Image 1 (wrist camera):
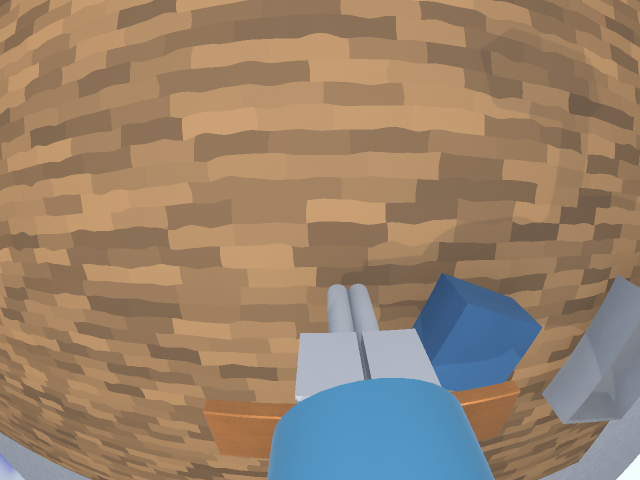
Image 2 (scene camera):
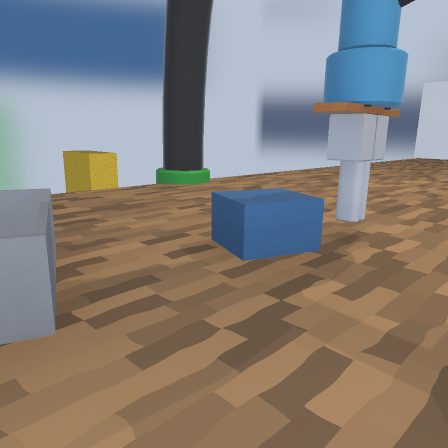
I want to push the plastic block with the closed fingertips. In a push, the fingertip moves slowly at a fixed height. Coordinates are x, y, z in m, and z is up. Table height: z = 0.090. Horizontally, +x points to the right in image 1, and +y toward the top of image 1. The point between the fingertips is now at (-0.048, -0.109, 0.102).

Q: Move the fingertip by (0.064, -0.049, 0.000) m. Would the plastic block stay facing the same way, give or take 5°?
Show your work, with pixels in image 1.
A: The push goes from (347, 298) to (444, 362).
In image 1, it goes mostly right.
The center of mass is at (471, 338). Projected to the push's height, it's at (467, 332).
The push's line passes below the center of mass.
Pushing right, below the center of mass, turns it counterclockwise.
Answer: No
